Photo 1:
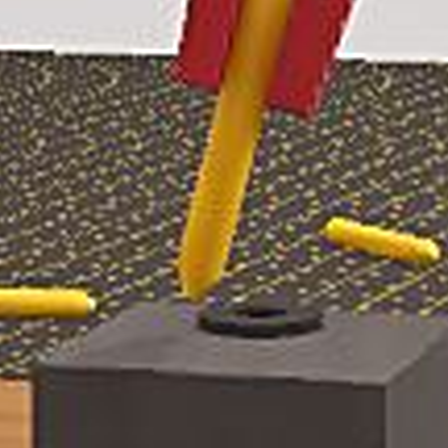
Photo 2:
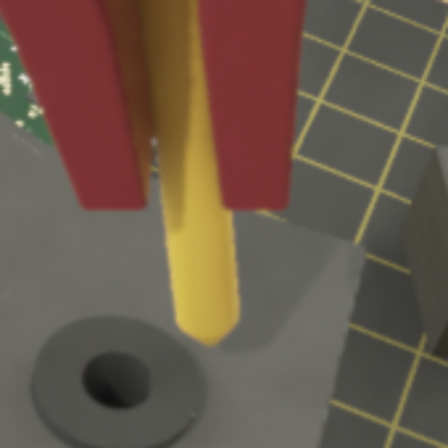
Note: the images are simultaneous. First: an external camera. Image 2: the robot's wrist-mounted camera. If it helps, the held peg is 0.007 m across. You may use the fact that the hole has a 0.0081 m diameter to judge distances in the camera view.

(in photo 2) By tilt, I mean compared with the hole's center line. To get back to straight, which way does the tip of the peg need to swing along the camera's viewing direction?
Away from the camera
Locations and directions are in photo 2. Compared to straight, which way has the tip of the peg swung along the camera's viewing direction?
Toward the camera
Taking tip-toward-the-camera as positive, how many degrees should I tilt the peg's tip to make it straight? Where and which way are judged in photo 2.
-2 degrees
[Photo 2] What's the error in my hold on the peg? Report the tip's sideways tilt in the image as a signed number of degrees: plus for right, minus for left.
15°
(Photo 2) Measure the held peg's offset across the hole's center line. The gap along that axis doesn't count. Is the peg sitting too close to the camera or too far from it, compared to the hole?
Too far
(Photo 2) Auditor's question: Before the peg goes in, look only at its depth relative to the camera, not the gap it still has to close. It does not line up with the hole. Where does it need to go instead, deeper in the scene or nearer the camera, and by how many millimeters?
Nearer the camera, 7 mm
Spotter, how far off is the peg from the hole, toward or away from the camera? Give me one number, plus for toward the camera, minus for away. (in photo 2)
-7 mm
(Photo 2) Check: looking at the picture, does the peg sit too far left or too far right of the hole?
Too far right
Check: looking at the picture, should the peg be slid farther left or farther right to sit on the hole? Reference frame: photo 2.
Farther left
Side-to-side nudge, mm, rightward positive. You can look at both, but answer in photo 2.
-9 mm
